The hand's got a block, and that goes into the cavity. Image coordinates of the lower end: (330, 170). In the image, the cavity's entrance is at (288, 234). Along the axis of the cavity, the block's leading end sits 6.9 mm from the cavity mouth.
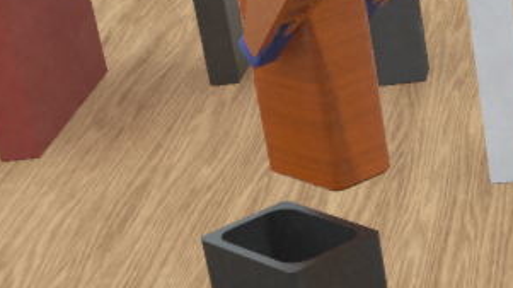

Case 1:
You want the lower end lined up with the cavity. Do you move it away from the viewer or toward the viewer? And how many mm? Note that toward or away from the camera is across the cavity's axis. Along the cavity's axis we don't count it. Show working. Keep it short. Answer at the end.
Lower end at (330, 170), cavity at (288, 234)
Gap along the axis ≈ 6.9 mm
Pushed straight in, it lands at (335, 197)
Its miss has a component of 28.3 px away from the viewer
Scale that way ≈ 1.61 px/mm
Offset = 28.3 / 1.61 = 17.6 mm
So: 17.6 mm toward

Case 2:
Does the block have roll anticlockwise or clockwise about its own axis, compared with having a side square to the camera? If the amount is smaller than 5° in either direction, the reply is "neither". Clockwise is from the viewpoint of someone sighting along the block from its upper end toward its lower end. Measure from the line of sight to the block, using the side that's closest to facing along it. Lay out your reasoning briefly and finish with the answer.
Across its lower end, its midline runs from (303, 181) to (356, 159)
Square to the camera, that would run from (296, 176) to (363, 164)
So it's rolled about 34° anticlockwise
So: Anticlockwise

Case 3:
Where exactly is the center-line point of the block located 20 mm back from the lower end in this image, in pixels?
(316, 87)

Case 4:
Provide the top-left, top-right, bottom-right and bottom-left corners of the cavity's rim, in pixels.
(212, 236), (283, 205), (366, 233), (293, 267)

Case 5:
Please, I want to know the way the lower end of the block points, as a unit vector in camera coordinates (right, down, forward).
[0.14, 0.87, 0.47]

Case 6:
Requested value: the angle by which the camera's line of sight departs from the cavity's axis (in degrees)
68

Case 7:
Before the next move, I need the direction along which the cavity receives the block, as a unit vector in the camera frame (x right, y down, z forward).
[0.15, 0.87, 0.47]

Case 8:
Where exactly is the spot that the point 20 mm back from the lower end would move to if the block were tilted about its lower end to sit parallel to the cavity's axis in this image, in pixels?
(315, 87)

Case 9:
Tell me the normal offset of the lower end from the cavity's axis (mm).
21.3
